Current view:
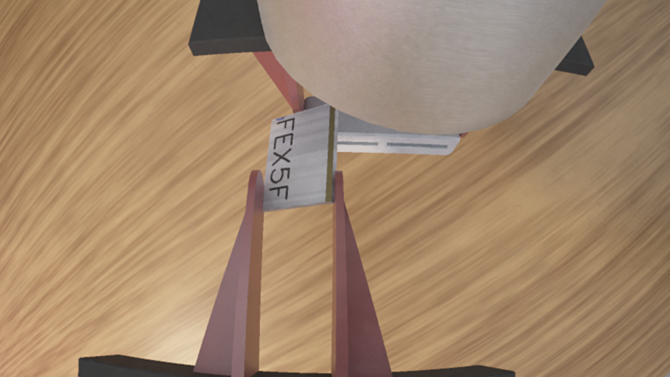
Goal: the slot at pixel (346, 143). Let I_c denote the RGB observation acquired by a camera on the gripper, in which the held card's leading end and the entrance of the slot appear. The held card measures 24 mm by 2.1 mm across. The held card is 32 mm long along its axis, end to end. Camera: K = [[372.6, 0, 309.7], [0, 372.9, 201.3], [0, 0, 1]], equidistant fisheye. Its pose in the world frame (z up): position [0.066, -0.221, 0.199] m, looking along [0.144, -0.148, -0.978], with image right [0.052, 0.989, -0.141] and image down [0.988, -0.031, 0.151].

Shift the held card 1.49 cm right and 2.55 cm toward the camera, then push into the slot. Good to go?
No. That move goes the wrong way. Tilt the held card's rear end 3° right, pivoting on its leading end. Roll it 30° clockwise, as seen from its rear end. Shift the held card 1.49 cm right and 2.55 cm away from the camera. Then push it straight in.
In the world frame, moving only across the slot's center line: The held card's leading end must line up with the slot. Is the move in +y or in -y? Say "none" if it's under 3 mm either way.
+y
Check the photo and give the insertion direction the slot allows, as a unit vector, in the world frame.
[-0.89, 0.00, -0.46]
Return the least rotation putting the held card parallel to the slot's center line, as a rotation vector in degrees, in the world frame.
[-1, 1, 2]
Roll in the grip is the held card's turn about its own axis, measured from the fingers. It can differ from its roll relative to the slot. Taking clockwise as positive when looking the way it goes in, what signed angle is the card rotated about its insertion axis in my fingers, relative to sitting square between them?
-30°
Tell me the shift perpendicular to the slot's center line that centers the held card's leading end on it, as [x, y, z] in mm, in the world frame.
[12.5, 12.0, -24.0]
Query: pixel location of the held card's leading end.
x=303, y=112
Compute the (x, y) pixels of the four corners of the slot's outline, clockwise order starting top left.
x=314, y=141, x=379, y=142, x=378, y=146, x=314, y=145
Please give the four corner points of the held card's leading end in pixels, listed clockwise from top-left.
x=272, y=119, x=335, y=101, x=338, y=105, x=275, y=122
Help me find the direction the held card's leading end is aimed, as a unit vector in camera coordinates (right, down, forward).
[0.06, -0.94, 0.33]
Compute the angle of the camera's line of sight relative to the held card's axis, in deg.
57°
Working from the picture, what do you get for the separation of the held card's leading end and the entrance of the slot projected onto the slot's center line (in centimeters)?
0.20 cm
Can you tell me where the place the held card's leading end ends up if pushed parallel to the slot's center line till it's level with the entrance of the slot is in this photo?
x=304, y=107
